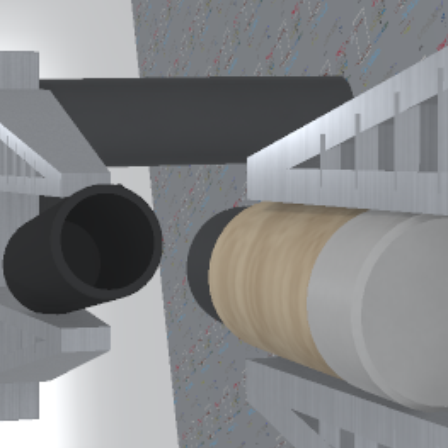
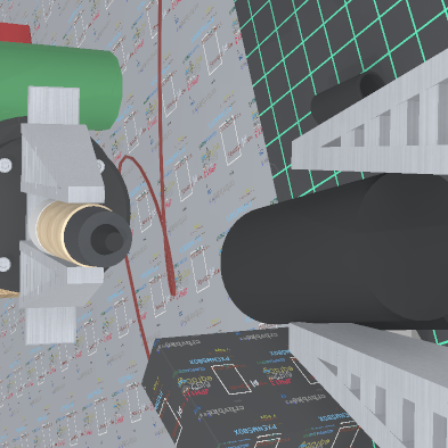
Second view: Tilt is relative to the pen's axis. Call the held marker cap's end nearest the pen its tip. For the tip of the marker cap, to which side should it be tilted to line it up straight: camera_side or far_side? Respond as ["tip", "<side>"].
["tip", "camera_side"]

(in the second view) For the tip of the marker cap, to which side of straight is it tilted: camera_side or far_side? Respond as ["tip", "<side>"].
["tip", "far_side"]

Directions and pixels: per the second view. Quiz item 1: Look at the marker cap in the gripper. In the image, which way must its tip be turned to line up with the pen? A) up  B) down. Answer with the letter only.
A

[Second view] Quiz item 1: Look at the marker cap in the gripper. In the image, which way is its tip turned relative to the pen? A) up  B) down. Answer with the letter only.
B

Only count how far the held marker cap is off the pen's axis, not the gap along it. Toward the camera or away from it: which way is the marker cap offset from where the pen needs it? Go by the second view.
Away

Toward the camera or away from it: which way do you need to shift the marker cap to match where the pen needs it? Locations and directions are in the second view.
Toward

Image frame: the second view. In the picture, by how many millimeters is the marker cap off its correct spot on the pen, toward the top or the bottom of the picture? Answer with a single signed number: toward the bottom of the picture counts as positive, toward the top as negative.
-3.4 mm

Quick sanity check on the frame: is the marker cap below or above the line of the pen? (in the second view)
Above

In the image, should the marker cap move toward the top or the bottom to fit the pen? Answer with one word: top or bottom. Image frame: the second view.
bottom
